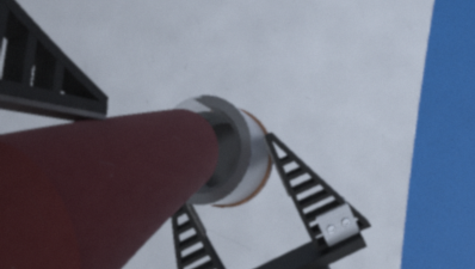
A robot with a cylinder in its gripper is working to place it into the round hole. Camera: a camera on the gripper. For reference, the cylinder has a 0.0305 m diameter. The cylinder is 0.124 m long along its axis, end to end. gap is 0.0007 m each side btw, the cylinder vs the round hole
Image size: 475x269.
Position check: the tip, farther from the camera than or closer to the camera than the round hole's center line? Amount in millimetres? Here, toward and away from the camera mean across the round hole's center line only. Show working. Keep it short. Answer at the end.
Tip at (178, 151), round hole at (200, 149)
Gap along the axis ≈ 26.3 mm
Pushed straight in, it lands at (201, 157)
Its miss has a component of 2.9 px closer to the camera
Scale that way ≈ 2.2 px/mm
Offset = 2.9 / 2.2 = 1.3 mm
Answer: closer, 1.3 mm
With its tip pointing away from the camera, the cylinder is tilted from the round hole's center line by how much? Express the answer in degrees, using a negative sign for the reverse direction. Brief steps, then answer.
Tip at (178, 151)
50 mm back along its center line: (137, 171)
If it were straight, that would be at (115, 134)
The difference has a component of 28.5 px closer to the camera
At about 3.08 px/mm, that's 28.5 / 3.08 = 9.3 mm
Its back end leans asin(9.3 / 50) = 11° that way, so its tip points farther from the camera
Answer: 11
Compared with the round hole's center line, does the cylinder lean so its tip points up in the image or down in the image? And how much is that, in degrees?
up, 9 degrees
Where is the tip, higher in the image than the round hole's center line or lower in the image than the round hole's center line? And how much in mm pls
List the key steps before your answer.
Tip at (178, 151), round hole at (200, 149)
Gap along the axis ≈ 26.3 mm
Pushed straight in, it lands at (201, 157)
Its miss has a component of 7.8 px down in the image
Scale that way ≈ 2.49 px/mm
Offset = 7.8 / 2.49 = 3.1 mm
Answer: lower, 3.1 mm
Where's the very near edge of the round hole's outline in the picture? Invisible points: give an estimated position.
(235, 159)
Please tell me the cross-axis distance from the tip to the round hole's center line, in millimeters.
3.4 mm
